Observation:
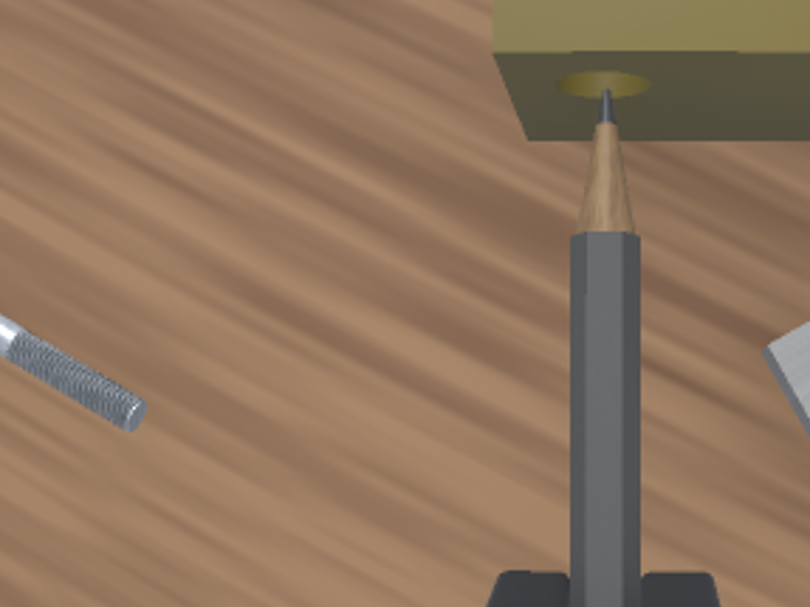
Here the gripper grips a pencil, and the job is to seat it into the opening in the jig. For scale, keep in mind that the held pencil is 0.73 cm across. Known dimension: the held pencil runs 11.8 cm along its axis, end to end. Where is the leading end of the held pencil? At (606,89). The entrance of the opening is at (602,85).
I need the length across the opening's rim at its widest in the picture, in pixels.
97
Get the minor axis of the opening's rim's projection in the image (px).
26
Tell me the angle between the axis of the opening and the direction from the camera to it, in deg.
74
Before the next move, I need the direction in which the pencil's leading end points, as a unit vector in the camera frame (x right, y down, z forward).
[0.00, -0.99, 0.10]
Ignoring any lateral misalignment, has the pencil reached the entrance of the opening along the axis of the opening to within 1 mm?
Yes
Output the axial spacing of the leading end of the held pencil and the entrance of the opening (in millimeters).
0
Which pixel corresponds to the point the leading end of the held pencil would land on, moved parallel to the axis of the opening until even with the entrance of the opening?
(606,88)
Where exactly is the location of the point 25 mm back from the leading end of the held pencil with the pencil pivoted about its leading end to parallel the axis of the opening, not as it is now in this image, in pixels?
(605,324)
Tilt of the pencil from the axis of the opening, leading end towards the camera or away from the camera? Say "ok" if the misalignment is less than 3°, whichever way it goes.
ok
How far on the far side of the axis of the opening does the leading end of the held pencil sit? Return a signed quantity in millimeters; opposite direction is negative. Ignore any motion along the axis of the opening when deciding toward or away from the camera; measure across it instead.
1
